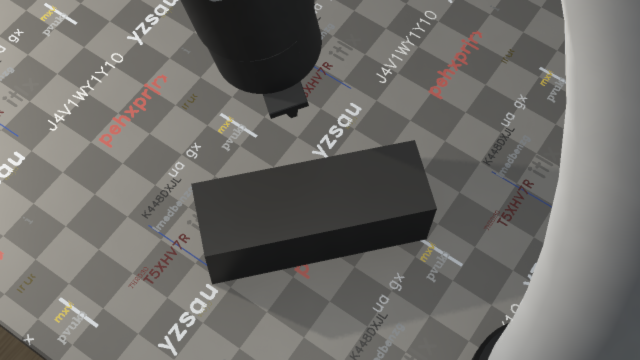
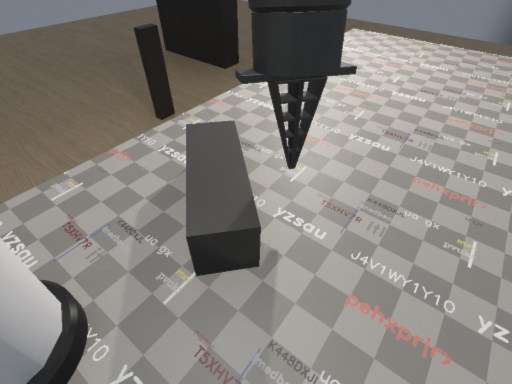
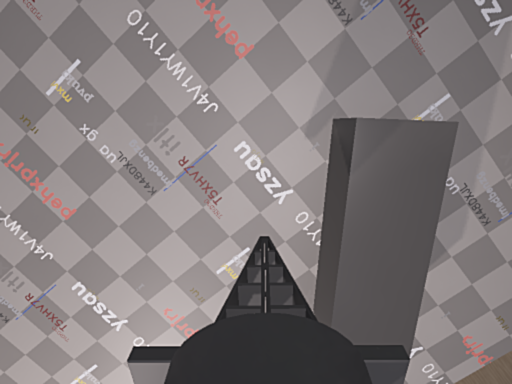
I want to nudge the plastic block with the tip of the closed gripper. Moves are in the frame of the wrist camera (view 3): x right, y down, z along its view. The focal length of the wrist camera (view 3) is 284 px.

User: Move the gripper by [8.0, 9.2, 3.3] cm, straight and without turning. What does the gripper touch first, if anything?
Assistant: The plastic block
